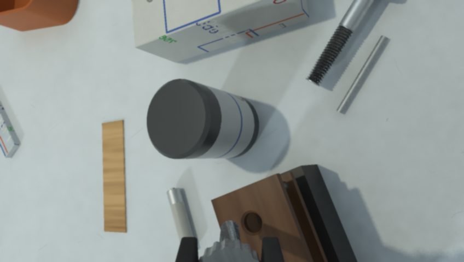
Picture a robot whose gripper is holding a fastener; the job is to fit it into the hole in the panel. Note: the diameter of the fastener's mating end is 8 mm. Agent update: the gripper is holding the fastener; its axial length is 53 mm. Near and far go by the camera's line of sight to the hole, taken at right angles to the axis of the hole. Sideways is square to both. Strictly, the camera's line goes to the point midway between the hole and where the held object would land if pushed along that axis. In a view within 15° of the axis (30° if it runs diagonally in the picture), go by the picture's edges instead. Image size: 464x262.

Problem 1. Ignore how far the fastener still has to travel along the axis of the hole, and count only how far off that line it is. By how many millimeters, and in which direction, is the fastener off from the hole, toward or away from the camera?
1.2 mm away from the camera
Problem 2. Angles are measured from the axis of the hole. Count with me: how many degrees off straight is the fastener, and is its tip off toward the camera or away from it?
26 degrees, away from the camera.
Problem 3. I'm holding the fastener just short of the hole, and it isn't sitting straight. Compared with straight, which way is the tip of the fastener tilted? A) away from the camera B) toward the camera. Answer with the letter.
A
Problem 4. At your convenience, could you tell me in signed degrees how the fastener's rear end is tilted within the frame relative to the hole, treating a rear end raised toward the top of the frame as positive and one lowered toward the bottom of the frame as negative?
-14°
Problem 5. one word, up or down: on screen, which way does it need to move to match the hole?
down
